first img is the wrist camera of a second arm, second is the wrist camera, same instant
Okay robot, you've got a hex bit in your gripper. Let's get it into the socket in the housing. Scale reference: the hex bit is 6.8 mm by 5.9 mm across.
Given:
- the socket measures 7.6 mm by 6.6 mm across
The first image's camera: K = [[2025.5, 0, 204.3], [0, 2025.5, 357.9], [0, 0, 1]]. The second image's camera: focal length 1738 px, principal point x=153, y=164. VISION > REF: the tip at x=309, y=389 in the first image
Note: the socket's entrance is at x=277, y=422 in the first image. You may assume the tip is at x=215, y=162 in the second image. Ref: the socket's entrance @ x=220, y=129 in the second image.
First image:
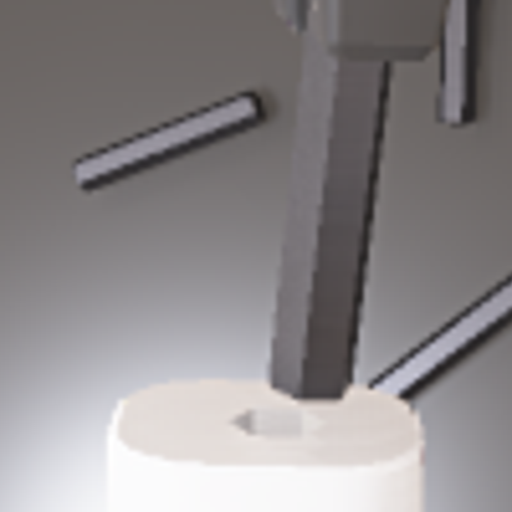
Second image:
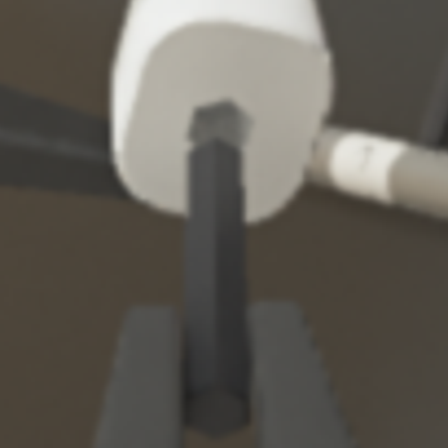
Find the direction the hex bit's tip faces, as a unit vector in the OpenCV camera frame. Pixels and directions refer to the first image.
[-0.09, 0.93, 0.35]

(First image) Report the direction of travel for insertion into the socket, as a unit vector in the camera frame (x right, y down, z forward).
[-0.01, 0.95, 0.30]

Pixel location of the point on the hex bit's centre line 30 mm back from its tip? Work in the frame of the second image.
x=215, y=350

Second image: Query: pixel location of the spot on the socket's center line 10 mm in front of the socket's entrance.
x=226, y=178

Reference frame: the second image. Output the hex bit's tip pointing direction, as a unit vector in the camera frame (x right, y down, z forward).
[0.03, -0.57, 0.82]

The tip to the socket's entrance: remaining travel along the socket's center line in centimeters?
0.28 cm

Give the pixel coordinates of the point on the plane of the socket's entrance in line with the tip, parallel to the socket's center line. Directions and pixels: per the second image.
x=214, y=148

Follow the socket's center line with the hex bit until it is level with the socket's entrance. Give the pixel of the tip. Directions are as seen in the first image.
x=308, y=423

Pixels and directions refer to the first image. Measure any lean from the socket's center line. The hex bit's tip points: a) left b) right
a

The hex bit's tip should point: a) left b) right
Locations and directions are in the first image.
b

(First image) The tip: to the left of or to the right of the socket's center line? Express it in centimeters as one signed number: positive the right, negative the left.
0.24

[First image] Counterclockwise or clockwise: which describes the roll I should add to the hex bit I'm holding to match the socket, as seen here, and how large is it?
Clockwise, 15.3°.

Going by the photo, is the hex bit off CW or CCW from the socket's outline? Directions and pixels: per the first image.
It's off 15.3° CCW.

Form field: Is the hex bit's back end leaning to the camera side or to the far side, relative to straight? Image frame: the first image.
The back end leans 2.6° to the camera side.

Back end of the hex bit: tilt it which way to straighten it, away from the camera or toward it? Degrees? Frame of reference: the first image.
Away from the camera, 2.6°
